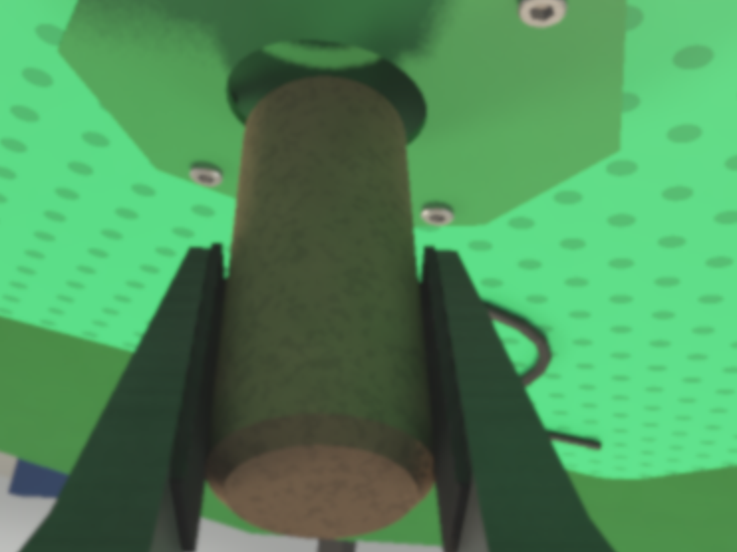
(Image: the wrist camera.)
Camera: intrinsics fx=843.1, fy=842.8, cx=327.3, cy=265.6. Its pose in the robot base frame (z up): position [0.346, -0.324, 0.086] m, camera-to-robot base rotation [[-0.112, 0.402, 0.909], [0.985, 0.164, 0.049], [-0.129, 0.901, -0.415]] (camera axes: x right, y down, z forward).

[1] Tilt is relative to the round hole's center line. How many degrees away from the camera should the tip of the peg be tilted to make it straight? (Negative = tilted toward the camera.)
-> -19.0°
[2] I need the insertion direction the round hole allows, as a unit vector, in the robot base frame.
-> [0.00, 0.00, -1.00]
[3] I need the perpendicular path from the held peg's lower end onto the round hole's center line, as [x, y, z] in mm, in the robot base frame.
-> [-2.1, -0.5, 0.0]
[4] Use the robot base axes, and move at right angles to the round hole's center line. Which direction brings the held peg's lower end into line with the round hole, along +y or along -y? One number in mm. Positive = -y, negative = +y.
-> 0.5
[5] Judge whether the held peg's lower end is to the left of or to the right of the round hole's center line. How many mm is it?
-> 0.5 mm right
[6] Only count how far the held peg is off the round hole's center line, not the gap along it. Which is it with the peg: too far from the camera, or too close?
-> Too far from the camera, 2.2 mm.
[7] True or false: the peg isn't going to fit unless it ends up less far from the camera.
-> True
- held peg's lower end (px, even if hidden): [324, 136]
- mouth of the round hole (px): [325, 107]
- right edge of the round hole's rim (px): [425, 123]
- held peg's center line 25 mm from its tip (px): [323, 265]
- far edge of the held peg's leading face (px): [318, 185]
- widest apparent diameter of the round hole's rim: 203 px
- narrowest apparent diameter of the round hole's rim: 119 px
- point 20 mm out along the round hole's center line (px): [305, 233]
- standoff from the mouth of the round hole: 3.3 mm
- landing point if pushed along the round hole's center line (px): [327, 116]
